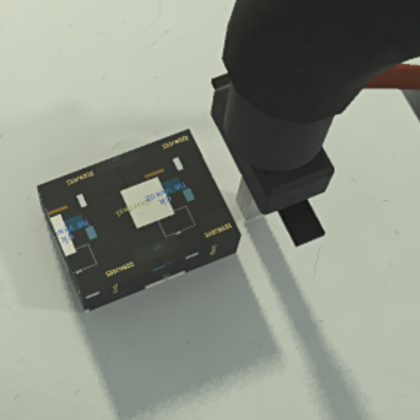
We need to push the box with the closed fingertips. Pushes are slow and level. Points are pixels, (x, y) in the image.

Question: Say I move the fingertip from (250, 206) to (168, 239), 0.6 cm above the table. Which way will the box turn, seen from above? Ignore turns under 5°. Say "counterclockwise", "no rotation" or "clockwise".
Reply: clockwise
